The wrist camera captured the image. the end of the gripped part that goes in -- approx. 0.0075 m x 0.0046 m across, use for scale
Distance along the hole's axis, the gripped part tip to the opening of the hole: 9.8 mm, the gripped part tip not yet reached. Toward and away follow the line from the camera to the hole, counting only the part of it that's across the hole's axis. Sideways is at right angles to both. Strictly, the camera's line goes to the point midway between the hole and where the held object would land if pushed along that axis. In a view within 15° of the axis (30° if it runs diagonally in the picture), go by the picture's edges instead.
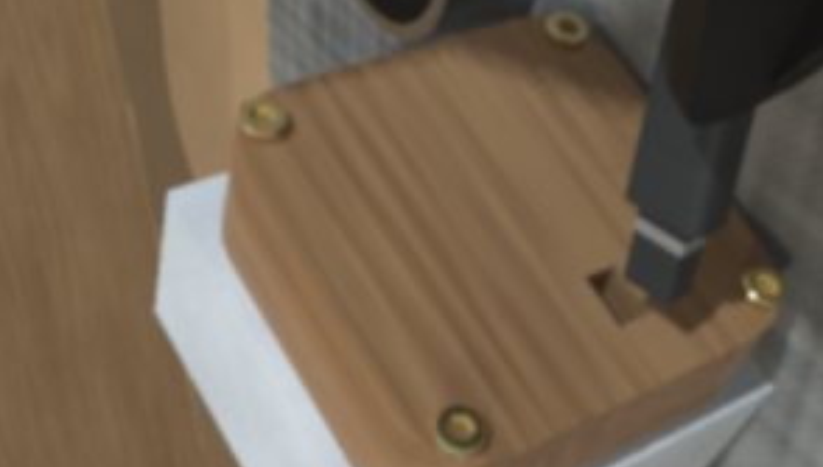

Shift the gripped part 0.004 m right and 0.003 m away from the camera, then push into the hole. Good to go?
Not yet. That move goes the wrong way. Tilt the gripped part's rear end 15 degrees right and 14 degrees toward the camera, pivoting on its tip. Turn it 9 degrees clockwise, as seen from its rear end. Move the gripped part 0.004 m left and 0.003 m away from the camera. Then slide it straight in.
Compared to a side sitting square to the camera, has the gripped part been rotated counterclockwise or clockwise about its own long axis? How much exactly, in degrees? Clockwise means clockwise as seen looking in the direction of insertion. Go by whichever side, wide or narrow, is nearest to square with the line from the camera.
Clockwise, 31 degrees
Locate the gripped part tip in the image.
(656, 286)
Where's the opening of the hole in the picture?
(618, 294)
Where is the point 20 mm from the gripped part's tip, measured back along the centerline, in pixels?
(689, 153)
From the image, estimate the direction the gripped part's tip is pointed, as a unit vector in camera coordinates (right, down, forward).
[-0.15, 0.81, 0.57]
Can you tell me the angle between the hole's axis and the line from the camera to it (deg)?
39 degrees
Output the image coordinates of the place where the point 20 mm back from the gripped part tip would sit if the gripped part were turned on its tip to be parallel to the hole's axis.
(716, 193)
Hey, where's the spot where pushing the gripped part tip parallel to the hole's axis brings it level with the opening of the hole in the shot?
(630, 325)
